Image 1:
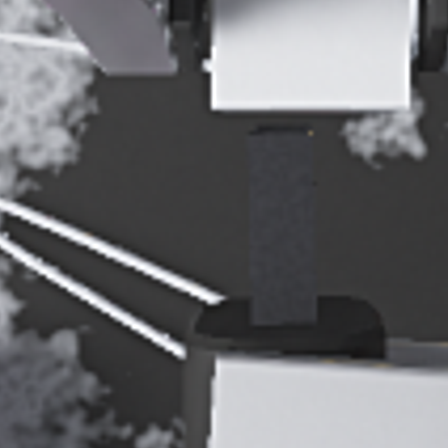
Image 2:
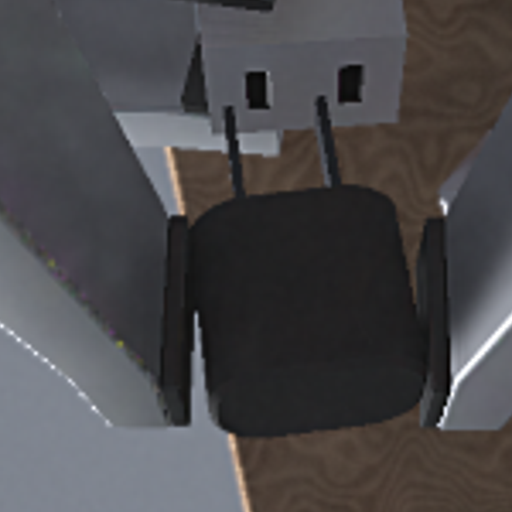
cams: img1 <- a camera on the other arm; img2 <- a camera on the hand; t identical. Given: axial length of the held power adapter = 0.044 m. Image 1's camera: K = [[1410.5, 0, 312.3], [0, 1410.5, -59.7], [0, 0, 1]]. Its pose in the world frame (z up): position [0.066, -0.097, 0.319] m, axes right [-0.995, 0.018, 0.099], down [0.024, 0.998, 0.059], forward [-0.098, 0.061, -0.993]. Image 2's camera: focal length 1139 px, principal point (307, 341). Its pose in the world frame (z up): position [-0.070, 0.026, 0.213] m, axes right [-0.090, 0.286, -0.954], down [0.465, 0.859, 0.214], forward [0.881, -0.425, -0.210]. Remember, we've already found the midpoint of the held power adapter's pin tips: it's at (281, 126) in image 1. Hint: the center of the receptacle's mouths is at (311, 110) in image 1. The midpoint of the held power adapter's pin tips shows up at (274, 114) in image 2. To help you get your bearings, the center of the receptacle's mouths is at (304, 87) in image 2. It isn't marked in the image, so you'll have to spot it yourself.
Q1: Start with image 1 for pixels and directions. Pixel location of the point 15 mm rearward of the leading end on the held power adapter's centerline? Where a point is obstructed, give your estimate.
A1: (284, 276)
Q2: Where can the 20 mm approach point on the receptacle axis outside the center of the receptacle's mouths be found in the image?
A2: (311, 305)
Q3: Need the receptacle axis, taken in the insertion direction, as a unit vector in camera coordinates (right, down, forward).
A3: [0.00, -0.99, 0.14]
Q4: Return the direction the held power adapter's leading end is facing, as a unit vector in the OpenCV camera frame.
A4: [-0.02, -1.00, 0.09]
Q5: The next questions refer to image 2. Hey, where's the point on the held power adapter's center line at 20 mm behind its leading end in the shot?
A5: (293, 235)
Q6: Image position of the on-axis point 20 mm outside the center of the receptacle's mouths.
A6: (317, 211)
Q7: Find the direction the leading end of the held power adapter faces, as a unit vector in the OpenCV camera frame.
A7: [-0.14, -0.89, 0.44]
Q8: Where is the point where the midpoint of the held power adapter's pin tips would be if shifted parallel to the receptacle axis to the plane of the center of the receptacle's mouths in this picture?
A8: (273, 103)
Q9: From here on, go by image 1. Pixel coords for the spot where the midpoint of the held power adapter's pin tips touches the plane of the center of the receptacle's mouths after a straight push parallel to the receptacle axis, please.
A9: (281, 109)
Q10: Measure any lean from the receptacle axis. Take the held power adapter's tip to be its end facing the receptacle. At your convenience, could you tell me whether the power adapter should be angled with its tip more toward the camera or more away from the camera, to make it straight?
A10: Away
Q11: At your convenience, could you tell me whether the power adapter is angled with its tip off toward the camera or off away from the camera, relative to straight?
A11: Toward
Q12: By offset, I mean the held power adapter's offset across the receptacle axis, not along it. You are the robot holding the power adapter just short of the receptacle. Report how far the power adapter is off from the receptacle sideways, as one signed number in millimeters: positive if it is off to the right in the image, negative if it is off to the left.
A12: -3 mm
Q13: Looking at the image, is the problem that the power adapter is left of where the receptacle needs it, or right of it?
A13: It's left of it.
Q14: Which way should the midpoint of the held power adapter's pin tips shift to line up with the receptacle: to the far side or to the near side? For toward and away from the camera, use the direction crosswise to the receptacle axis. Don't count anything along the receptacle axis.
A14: far side
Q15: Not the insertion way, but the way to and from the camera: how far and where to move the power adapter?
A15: 4 mm farther from the camera
